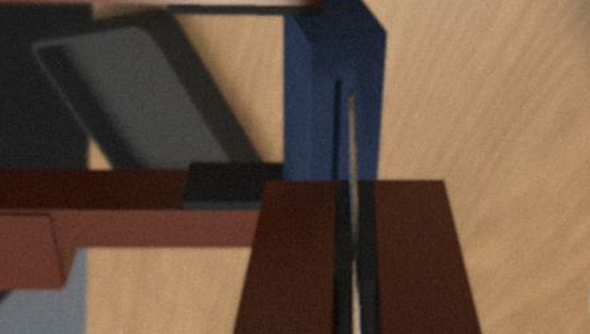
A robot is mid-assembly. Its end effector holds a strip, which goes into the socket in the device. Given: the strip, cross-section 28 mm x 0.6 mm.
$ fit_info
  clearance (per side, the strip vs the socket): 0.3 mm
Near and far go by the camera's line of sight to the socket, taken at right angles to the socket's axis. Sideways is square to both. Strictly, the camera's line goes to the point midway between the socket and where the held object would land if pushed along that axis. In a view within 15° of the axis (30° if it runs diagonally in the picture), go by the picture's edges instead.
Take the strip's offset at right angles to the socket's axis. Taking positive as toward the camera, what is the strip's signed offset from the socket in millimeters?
+4.9 mm
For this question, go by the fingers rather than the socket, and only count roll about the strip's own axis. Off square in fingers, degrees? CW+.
-2°
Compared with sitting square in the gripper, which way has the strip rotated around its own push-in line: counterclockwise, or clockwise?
It has rotated counterclockwise, by 2 degrees.
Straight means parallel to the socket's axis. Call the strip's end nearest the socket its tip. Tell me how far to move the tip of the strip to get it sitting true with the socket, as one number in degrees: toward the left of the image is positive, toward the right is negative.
11°
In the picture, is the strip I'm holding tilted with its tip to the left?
No
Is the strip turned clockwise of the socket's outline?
No.
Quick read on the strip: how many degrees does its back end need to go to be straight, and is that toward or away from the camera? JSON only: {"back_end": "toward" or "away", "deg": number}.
{"back_end": "away", "deg": 23}
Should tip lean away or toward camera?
toward
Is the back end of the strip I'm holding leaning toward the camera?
Yes.
